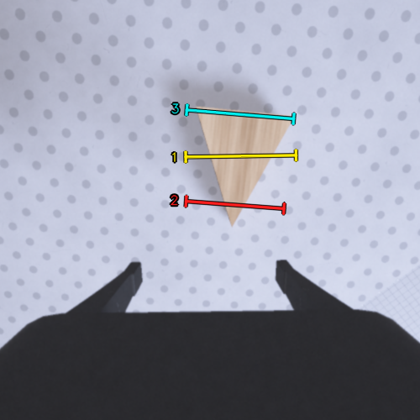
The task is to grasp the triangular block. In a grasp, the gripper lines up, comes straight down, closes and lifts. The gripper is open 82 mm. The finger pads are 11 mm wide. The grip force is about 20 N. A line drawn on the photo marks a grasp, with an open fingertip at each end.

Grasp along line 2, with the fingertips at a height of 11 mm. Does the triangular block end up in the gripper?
Yes
